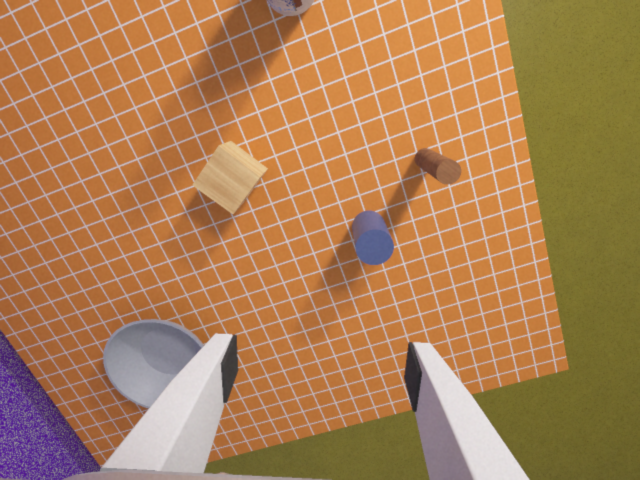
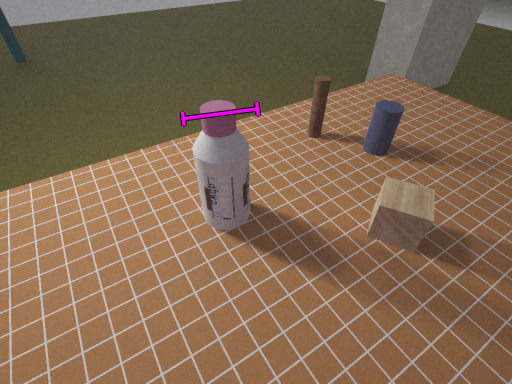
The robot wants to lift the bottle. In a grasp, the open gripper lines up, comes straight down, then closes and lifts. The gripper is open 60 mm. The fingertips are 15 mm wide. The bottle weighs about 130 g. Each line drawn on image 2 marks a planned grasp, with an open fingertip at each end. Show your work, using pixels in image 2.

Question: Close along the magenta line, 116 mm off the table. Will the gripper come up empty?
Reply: Open fingertips: [183, 118] and [257, 108]
Way in: clear.
The fingers overlap it by 4 mm from their tips.
Width at the pads: 27 mm
Once gripped, the pads press on it head-on.
Weight: about 130 g
Center of mass: [223, 175], 2 mm horizontally from the middle of where it's gripped
The pads can hold that.
Answer: No.
